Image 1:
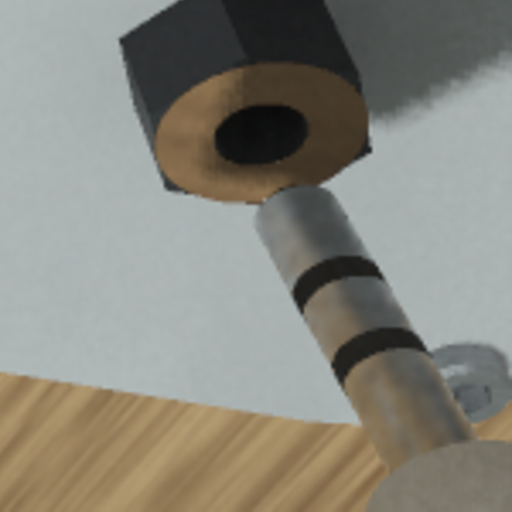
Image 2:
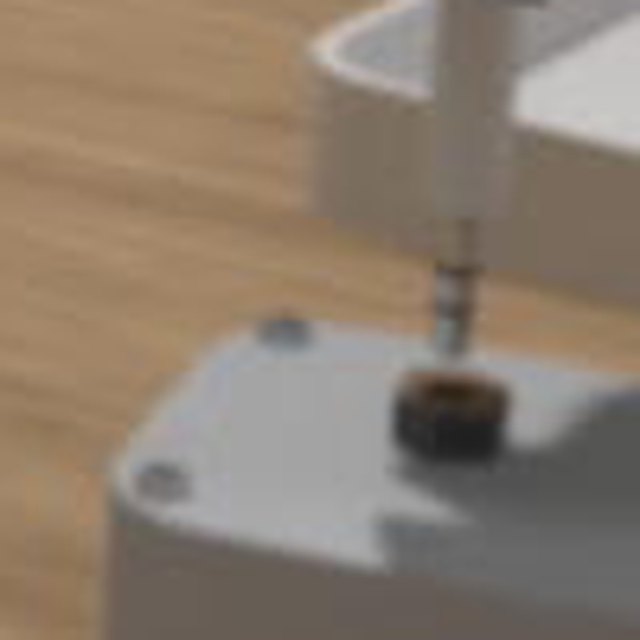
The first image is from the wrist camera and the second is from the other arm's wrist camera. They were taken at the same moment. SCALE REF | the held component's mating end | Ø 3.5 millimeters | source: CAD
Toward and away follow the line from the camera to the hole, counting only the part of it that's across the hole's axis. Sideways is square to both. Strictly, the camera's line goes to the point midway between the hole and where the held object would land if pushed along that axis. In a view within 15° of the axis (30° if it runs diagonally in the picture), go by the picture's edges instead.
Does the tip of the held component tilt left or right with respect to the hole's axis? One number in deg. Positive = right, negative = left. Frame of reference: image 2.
-1
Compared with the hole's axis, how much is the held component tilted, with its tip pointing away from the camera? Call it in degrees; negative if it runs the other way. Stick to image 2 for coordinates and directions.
6
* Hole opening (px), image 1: [260, 134]
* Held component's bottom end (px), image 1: [290, 204]
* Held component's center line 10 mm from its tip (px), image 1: [405, 406]
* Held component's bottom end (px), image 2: [448, 353]
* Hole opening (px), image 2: [452, 390]
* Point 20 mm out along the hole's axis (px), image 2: [471, 159]
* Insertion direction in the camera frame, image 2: [-0.01, 0.95, 0.32]
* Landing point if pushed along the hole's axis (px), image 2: [445, 390]
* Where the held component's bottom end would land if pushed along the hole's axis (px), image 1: [264, 144]
